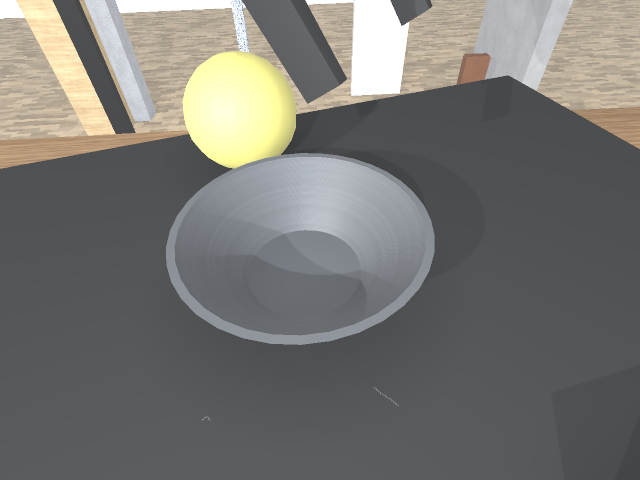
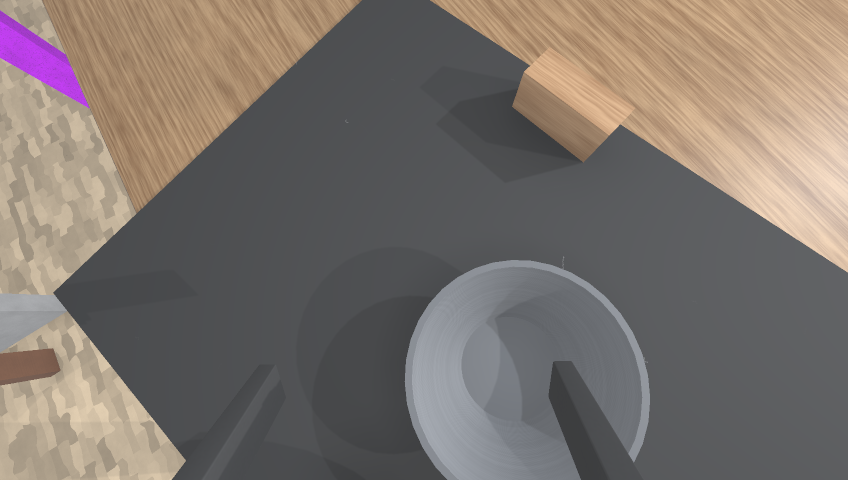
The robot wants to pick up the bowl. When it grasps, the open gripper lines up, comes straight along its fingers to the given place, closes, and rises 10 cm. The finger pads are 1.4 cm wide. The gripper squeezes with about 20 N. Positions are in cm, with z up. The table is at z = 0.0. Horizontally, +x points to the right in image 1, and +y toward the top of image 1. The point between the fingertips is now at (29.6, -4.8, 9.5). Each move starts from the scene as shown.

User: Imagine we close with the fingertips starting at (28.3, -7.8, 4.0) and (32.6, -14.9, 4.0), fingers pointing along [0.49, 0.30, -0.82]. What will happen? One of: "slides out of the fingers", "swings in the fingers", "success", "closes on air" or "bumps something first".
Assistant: closes on air

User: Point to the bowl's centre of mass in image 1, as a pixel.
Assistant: (303, 255)

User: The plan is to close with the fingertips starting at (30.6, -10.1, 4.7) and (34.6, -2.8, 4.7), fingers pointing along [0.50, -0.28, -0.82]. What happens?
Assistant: The fingers miss it, and close on air.
